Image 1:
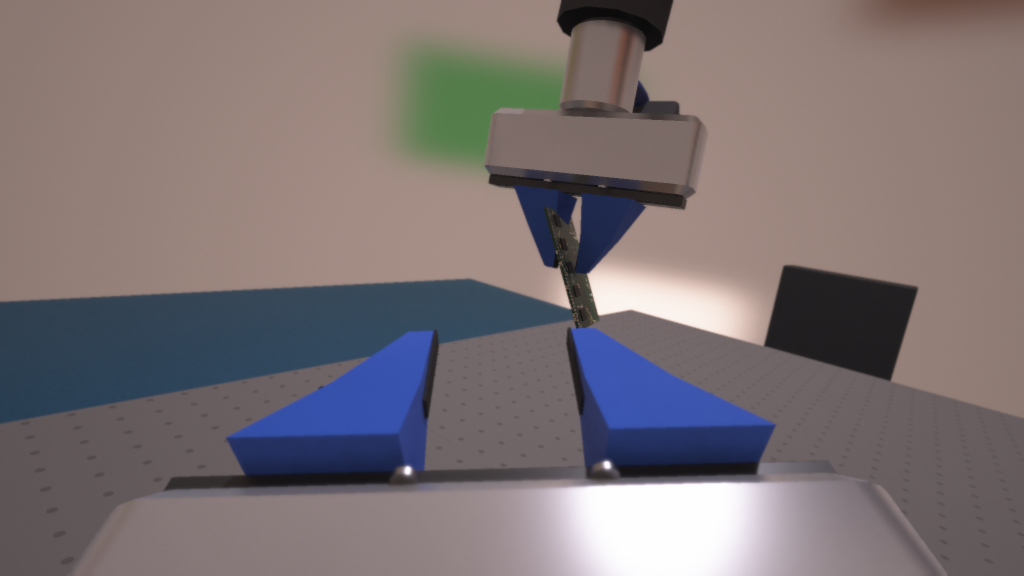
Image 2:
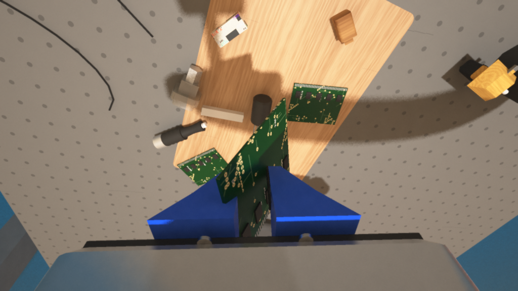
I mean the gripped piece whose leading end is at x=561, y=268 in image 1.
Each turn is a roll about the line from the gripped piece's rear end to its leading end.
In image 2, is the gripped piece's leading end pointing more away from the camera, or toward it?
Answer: Away
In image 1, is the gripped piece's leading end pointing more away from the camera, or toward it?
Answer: Toward
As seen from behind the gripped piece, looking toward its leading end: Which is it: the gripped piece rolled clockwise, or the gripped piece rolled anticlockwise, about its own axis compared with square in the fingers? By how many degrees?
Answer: Clockwise, 26.2 degrees
